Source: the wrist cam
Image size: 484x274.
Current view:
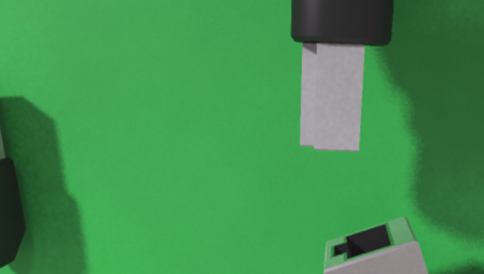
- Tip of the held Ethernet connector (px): (336, 145)
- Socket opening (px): (367, 240)
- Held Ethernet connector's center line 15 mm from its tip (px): (340, 43)
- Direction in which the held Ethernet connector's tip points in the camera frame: [-0.04, 0.95, 0.30]
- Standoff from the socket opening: 16.0 mm
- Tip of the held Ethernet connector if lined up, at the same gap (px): (335, 146)
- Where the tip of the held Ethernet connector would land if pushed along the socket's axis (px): (367, 238)

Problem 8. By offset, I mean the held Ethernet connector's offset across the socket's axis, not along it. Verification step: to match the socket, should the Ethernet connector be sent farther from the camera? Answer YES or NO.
NO

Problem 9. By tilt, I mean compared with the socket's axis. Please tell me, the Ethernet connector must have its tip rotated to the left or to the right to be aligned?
To the right.

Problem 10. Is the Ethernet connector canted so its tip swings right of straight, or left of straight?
Left

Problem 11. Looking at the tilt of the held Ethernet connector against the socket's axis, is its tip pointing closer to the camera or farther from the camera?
Farther
